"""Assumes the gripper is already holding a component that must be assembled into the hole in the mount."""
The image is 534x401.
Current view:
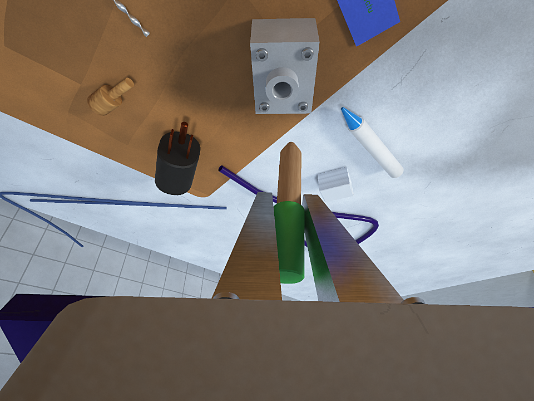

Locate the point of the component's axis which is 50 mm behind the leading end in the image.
(286, 246)
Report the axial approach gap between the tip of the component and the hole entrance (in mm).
40.6 mm
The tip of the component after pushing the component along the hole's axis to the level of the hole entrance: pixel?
(288, 89)
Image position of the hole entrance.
(282, 90)
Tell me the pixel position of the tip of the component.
(291, 144)
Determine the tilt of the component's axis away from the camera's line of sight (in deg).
44 deg
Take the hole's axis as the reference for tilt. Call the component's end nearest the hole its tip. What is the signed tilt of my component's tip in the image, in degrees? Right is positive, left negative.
4°
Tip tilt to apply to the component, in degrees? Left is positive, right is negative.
+4°
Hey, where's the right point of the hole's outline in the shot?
(291, 90)
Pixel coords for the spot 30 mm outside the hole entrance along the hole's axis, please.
(283, 129)
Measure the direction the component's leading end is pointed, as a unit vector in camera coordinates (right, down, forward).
[0.07, -0.82, 0.57]
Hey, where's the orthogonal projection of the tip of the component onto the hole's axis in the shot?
(283, 145)
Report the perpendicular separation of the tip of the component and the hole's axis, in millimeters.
3.3 mm
